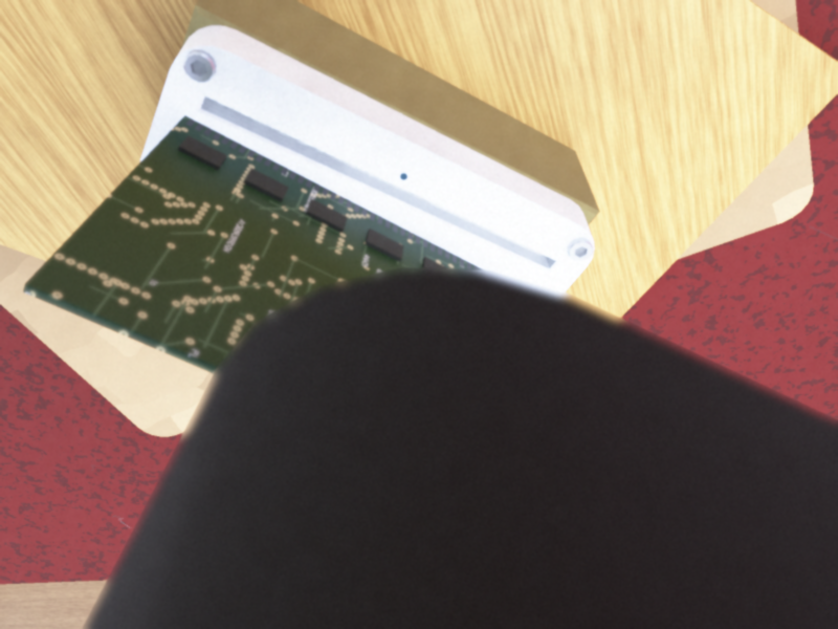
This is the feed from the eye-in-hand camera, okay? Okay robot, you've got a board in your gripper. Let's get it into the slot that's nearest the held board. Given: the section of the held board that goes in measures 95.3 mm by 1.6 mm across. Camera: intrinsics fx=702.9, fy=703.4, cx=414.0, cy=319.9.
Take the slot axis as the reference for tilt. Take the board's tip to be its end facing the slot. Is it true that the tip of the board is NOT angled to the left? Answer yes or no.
yes
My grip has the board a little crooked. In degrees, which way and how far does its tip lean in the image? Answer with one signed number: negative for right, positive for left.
-5°
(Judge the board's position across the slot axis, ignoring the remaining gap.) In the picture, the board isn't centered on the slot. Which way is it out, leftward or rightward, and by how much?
Leftward, 3.7 mm
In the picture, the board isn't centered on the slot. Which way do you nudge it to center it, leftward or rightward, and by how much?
Rightward, 3.7 mm
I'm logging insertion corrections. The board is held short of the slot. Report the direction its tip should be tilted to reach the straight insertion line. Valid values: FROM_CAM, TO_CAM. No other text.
TO_CAM
